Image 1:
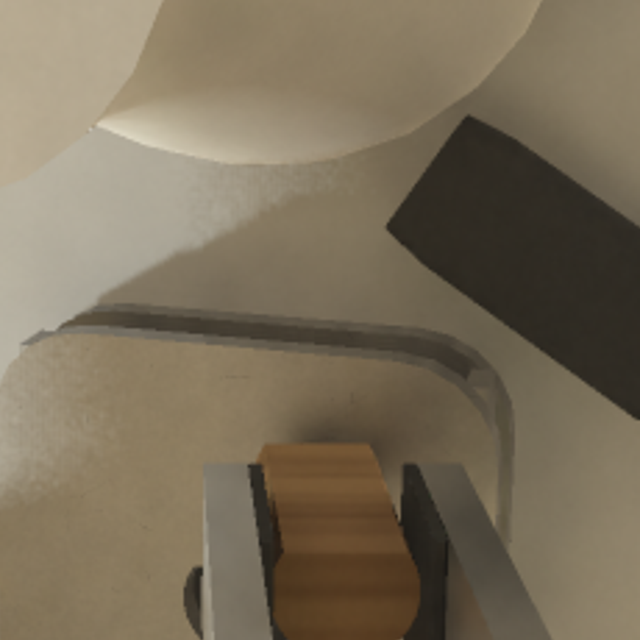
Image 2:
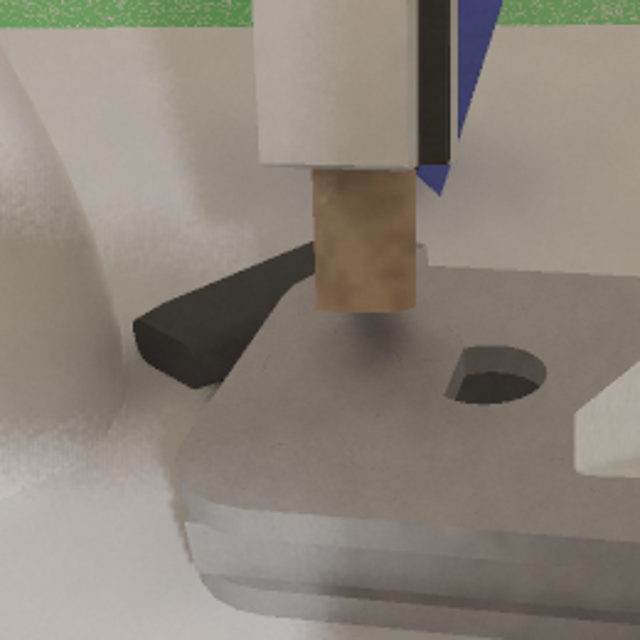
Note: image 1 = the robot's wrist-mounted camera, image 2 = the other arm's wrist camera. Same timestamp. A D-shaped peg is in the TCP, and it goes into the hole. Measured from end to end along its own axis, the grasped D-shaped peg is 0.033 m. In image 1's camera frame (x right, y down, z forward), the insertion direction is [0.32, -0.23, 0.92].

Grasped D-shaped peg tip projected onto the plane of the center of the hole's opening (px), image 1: x=323, y=468
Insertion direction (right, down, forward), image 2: [0.03, 0.78, 0.63]
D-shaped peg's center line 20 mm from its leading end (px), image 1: x=332, y=542
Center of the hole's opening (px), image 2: x=487, y=373
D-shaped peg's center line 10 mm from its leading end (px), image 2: x=359, y=227
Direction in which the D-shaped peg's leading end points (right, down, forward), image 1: [0.00, -0.22, 0.97]
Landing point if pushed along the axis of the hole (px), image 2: x=363, y=328
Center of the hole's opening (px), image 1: x=241, y=605
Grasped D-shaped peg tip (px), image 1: x=316, y=478

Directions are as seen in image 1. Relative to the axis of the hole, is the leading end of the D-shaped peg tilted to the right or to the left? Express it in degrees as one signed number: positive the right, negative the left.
-19

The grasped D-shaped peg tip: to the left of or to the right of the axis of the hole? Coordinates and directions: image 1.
Right

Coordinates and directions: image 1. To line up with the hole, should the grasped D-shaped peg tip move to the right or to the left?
Left
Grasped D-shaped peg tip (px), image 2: x=361, y=305
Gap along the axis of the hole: 3.5 mm

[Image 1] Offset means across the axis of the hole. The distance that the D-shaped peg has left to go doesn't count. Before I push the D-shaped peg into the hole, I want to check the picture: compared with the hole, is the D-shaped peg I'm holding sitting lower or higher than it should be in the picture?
higher

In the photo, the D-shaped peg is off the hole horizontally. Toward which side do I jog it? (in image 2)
The right side

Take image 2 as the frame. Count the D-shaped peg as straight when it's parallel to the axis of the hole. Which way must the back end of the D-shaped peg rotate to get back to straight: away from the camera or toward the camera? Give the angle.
Toward the camera, 18°

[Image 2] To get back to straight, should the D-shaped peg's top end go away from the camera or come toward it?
Toward

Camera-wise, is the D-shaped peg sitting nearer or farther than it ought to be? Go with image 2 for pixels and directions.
farther

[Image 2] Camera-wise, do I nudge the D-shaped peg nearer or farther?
nearer
